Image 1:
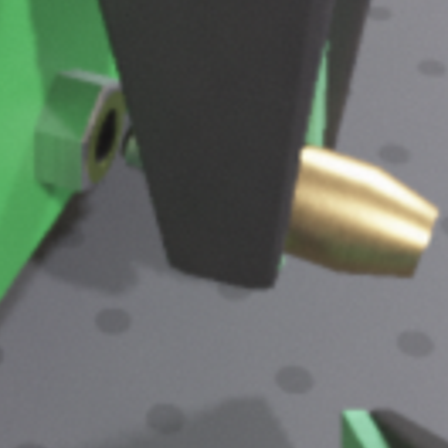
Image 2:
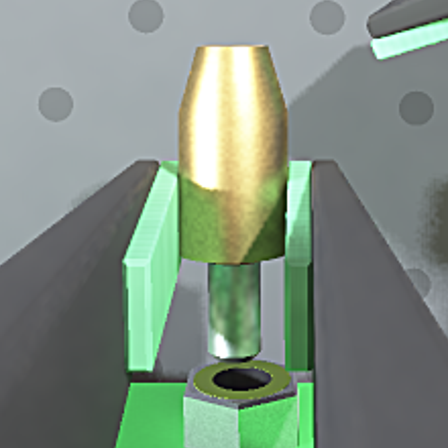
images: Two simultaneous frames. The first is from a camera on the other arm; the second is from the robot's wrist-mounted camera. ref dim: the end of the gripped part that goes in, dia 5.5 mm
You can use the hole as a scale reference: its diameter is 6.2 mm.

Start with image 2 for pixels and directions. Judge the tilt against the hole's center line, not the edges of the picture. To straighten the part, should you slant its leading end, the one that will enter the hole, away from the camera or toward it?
away
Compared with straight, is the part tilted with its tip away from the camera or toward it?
It's tilted with its tip toward the camera.
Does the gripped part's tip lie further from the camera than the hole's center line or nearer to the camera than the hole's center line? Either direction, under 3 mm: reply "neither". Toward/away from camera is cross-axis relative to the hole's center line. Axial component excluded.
neither
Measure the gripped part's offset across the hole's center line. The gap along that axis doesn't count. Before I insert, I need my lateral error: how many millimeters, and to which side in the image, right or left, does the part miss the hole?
0.7 mm, left
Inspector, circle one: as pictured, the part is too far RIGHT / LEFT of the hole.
Left
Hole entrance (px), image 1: [106, 137]
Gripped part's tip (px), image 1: [127, 139]
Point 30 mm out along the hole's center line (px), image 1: [383, 211]
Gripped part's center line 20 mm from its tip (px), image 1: [306, 202]
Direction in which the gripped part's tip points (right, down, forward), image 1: [-0.92, -0.34, 0.22]
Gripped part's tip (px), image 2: [235, 358]
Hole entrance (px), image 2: [242, 379]
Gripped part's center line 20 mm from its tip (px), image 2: [233, 165]
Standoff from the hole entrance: 2.2 mm
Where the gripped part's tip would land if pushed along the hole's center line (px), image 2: [235, 378]
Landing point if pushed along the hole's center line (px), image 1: [108, 133]
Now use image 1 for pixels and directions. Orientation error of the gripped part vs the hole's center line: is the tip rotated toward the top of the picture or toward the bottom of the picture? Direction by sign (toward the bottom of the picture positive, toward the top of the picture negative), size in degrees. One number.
-4
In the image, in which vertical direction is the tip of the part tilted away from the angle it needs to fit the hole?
Up
